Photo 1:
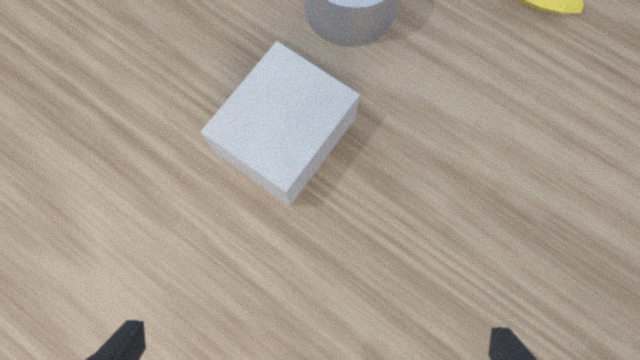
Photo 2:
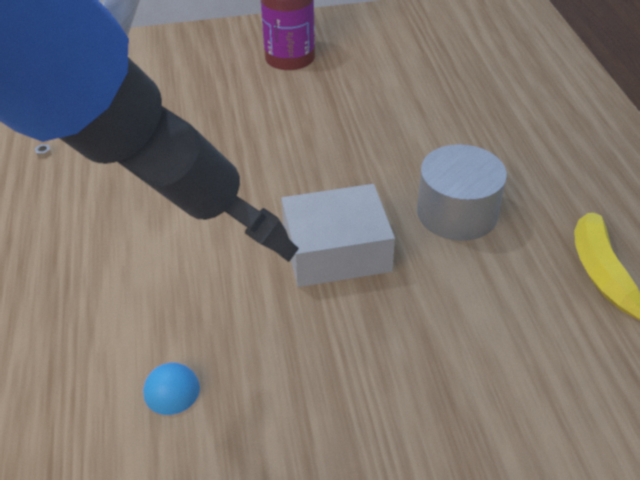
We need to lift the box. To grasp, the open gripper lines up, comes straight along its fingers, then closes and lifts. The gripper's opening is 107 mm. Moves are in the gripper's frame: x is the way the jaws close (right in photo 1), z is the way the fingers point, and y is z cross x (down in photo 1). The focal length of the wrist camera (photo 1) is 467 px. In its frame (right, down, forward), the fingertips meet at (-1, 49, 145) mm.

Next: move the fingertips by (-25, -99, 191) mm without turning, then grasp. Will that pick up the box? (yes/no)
no
